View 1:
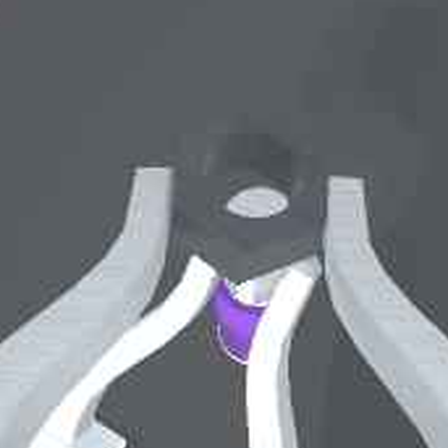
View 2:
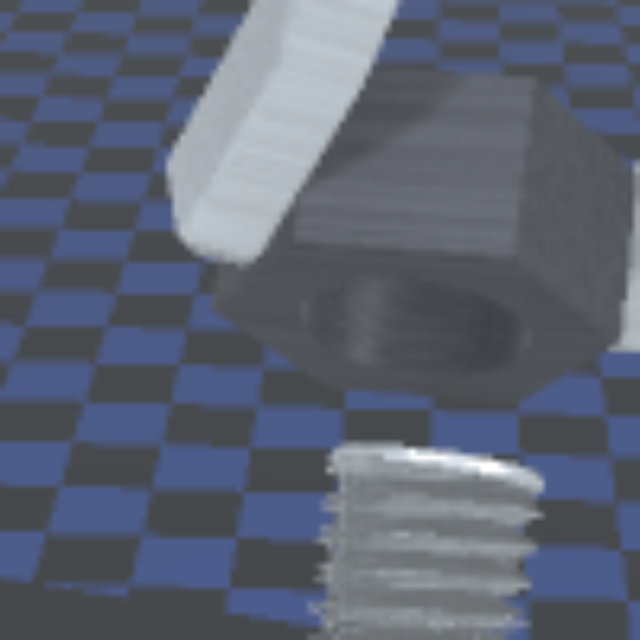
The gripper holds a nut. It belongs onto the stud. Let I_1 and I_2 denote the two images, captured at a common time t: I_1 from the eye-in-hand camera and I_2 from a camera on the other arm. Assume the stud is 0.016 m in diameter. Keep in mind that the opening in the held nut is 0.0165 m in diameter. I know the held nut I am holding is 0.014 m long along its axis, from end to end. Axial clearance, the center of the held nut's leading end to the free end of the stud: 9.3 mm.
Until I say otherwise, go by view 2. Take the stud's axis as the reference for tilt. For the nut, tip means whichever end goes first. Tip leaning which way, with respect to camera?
Toward the camera.
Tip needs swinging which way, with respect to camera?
Away from the camera.
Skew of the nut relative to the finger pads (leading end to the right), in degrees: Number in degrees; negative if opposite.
-5.3
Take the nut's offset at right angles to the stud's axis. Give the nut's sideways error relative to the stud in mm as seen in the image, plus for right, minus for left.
-2.9 mm
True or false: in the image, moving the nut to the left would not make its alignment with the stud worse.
False
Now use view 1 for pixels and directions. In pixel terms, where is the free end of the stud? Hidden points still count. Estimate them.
x=260, y=225
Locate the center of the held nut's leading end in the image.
x=244, y=210
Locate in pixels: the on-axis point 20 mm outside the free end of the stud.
x=263, y=196
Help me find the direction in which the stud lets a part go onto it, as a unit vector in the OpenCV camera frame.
[0.01, 0.38, 0.93]
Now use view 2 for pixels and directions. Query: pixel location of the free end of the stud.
x=437, y=463
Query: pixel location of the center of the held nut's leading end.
x=413, y=328
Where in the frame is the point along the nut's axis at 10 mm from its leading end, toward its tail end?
x=429, y=203
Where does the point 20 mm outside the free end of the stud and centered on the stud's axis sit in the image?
x=473, y=192
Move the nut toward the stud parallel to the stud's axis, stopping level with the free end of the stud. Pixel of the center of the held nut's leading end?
x=396, y=456
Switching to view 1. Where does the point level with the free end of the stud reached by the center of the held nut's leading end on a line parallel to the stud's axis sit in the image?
x=244, y=223
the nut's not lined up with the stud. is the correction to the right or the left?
to the right
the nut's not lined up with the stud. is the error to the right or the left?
to the left
